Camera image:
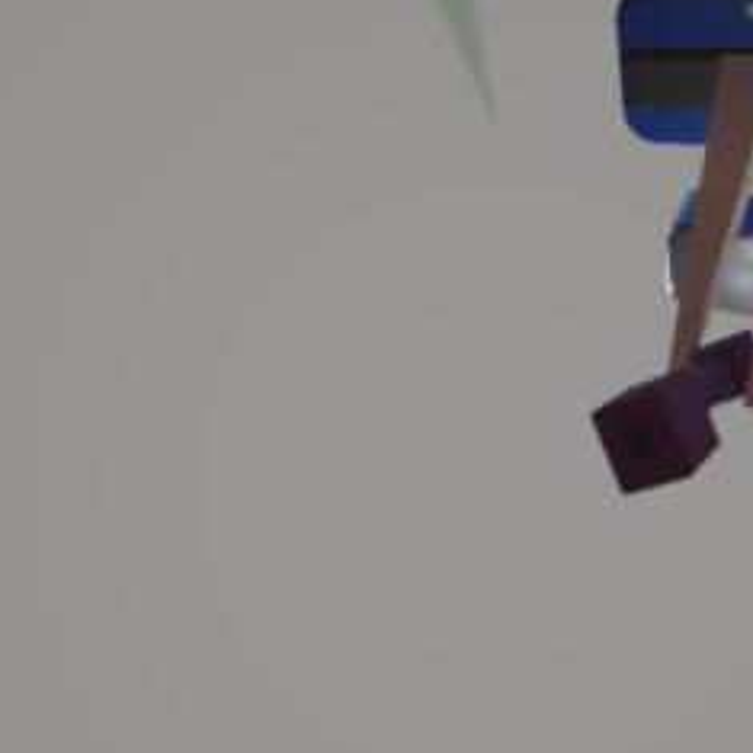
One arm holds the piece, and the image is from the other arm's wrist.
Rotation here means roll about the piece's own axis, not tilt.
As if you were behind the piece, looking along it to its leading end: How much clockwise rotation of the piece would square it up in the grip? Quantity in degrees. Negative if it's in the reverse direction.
-29
